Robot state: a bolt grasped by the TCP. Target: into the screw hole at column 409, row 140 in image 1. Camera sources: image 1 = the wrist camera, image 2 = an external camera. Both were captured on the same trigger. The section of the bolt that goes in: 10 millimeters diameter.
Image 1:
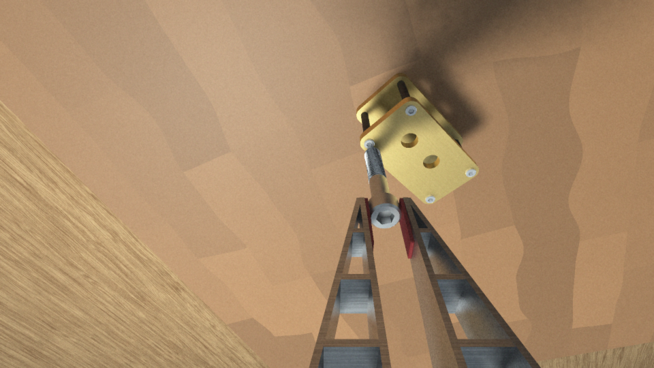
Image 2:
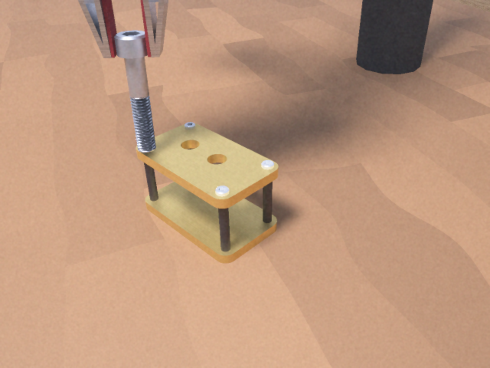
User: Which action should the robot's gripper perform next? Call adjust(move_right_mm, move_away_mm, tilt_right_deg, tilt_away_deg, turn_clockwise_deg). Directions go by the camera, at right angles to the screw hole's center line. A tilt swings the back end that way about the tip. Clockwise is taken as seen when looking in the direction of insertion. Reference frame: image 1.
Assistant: adjust(23.3, -1.1, -1, 4, 0)
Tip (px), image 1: [372, 154]
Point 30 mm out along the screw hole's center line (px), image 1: [419, 170]
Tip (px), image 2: [147, 148]
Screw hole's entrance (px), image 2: [190, 144]
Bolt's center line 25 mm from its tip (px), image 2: [140, 104]
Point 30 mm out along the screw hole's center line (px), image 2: [185, 93]
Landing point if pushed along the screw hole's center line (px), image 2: [147, 152]
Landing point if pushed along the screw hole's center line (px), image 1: [371, 151]

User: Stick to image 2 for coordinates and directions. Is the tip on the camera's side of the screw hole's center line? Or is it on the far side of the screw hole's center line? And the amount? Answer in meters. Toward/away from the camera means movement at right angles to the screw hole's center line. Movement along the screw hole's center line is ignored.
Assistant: 0.003 m to the camera's side
